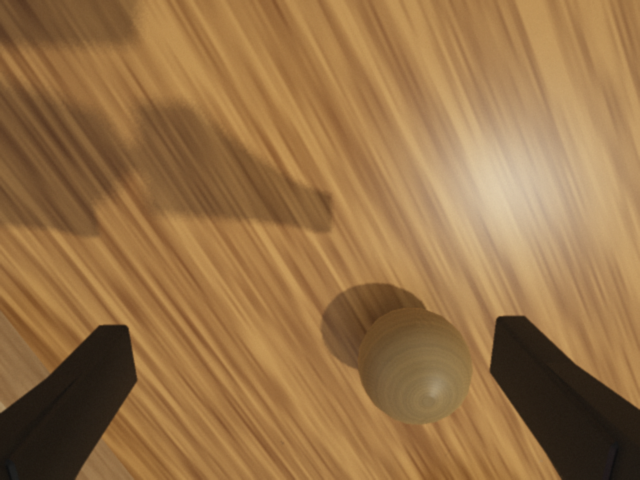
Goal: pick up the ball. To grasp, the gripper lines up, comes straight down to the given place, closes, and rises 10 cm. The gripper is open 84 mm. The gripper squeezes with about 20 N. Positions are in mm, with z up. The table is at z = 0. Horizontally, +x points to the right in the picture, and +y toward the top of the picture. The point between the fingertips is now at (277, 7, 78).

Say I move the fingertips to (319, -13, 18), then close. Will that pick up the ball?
No
